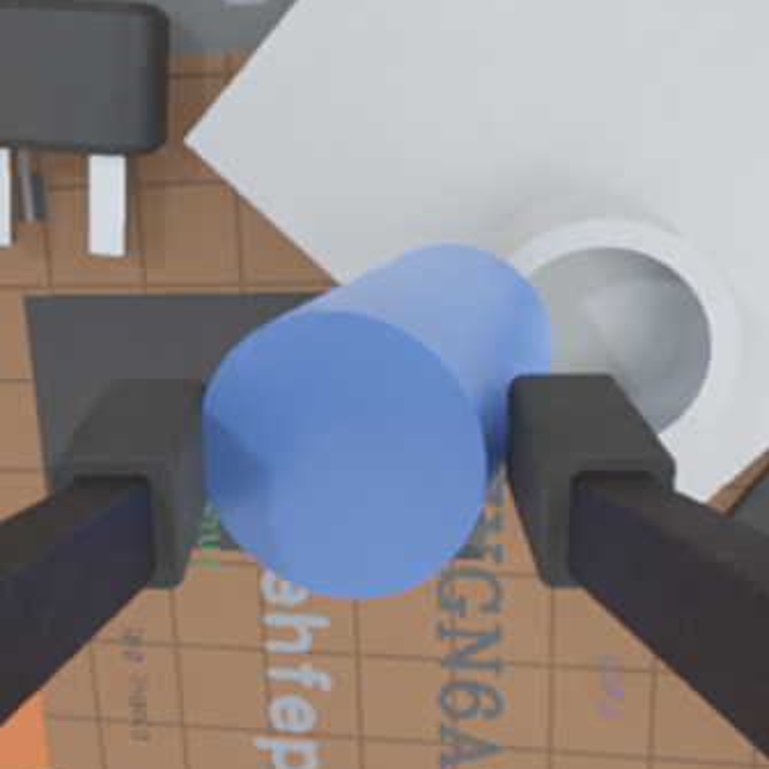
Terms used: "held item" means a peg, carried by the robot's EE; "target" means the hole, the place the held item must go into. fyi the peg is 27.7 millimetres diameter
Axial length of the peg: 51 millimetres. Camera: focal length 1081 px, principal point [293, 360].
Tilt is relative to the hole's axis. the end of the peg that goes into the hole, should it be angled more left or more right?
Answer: left
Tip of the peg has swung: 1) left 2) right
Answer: 2
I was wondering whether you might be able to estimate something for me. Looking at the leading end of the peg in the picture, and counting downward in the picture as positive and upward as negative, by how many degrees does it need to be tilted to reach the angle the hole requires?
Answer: -2°
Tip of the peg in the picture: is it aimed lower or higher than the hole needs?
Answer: lower
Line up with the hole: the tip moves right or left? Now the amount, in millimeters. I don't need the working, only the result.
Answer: right, 20.3 mm
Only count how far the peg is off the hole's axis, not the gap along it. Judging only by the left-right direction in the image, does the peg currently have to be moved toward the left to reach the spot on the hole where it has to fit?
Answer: No
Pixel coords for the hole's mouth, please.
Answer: [601, 350]
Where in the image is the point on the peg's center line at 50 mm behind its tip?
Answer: [339, 454]
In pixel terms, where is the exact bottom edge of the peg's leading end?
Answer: [443, 442]
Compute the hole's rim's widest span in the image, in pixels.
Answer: 218 px
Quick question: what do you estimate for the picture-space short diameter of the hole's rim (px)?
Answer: 202 px
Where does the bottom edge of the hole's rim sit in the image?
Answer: [593, 449]
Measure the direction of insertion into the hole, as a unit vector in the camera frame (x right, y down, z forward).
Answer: [0.19, -0.26, 0.95]
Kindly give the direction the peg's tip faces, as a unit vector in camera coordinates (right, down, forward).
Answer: [0.33, -0.22, 0.92]
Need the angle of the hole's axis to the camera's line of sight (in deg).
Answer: 15°
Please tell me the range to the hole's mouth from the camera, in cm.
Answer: 15.1 cm
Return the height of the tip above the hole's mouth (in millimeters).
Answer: 2.7 mm
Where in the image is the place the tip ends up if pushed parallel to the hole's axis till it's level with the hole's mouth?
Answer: [449, 340]
